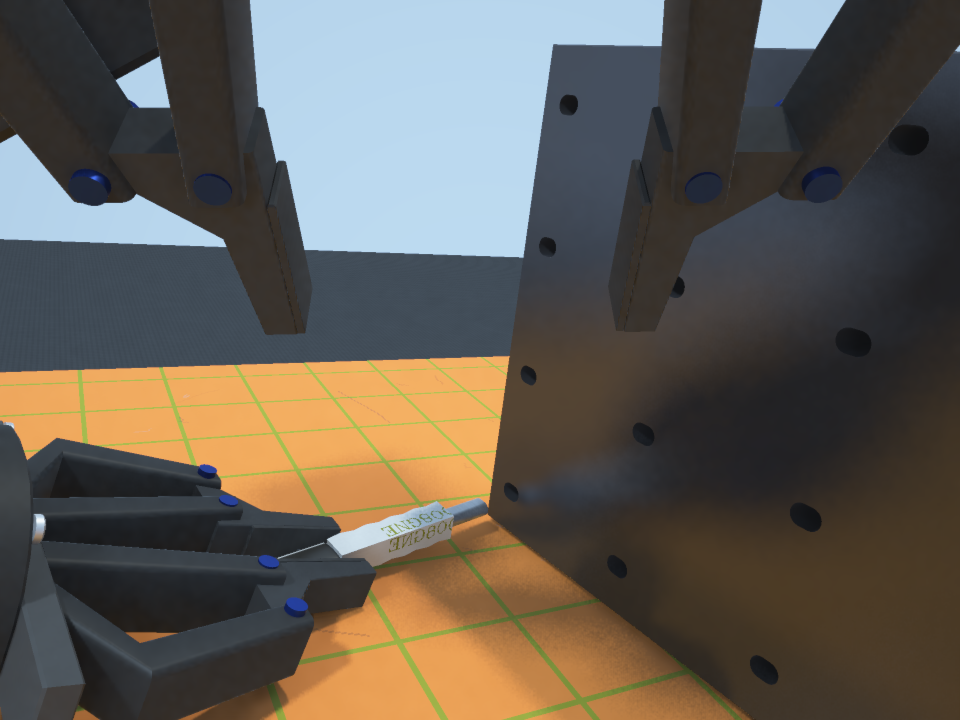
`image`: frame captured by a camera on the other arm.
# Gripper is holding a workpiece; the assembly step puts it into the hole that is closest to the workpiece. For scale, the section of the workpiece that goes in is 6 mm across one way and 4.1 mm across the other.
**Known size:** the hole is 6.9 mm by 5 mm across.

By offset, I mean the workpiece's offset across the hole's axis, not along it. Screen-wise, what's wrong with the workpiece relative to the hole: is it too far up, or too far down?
It's too far down on the screen.
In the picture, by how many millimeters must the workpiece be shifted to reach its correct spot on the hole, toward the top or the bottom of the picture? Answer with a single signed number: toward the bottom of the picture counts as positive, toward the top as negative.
-2 mm
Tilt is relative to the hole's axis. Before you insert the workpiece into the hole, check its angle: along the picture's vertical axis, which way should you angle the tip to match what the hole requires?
Down
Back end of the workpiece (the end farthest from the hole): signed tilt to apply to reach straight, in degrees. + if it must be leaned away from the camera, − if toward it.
1.8°
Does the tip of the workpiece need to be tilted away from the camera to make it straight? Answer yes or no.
no
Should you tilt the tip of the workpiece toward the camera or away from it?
toward
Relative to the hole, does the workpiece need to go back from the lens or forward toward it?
Forward toward the lens, 6 mm.
